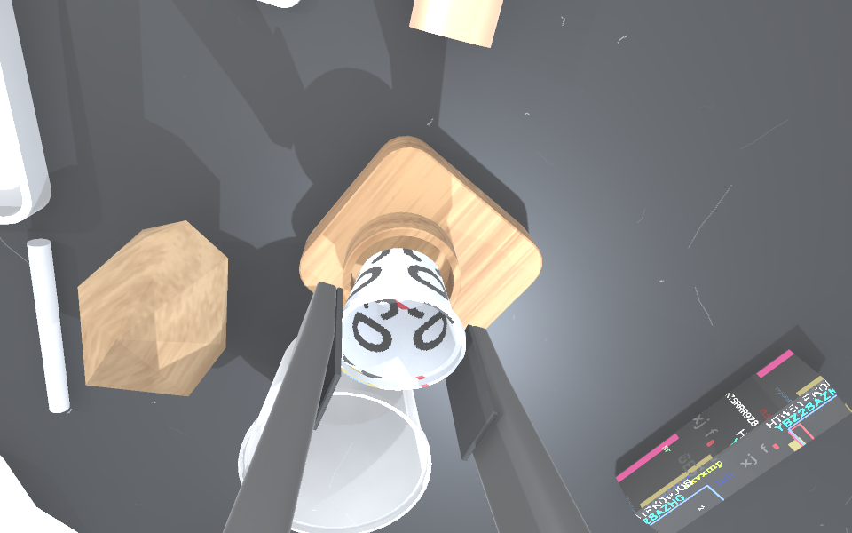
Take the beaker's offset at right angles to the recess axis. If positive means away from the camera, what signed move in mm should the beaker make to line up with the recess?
+4.1 mm
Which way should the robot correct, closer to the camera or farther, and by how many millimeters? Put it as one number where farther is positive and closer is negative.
+4.1 mm
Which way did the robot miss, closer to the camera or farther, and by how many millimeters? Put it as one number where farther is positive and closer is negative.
-4.1 mm
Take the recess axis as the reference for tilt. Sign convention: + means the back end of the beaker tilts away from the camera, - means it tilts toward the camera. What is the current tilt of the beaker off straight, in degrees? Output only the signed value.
+15
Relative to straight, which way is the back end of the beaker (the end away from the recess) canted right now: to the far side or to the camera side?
Far side
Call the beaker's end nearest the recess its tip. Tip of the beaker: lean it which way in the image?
Left
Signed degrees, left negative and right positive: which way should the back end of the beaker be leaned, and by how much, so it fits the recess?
+5°
